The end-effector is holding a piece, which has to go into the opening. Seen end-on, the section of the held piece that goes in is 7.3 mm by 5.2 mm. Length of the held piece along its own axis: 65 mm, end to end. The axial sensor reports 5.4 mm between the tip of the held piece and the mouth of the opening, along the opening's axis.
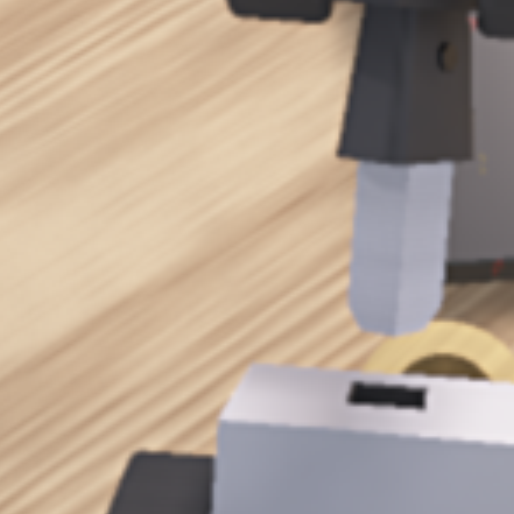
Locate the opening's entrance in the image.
(387, 395)
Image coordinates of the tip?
(392, 330)
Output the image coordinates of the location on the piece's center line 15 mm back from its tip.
(406, 161)
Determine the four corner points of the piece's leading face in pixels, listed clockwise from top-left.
(360, 330), (390, 323), (424, 329), (394, 337)
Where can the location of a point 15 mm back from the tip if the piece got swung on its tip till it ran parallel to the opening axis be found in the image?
(405, 161)
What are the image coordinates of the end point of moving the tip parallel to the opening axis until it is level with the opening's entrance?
(388, 389)
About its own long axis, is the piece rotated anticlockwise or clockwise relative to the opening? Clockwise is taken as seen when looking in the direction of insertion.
clockwise
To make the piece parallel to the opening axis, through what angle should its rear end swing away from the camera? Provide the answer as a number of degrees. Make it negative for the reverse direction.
0.1
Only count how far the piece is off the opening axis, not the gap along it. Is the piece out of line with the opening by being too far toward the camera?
No
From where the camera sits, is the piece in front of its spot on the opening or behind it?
behind
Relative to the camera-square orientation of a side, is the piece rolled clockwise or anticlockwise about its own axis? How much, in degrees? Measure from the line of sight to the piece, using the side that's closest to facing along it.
31.7° clockwise
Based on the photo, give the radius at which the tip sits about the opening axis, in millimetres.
2.4
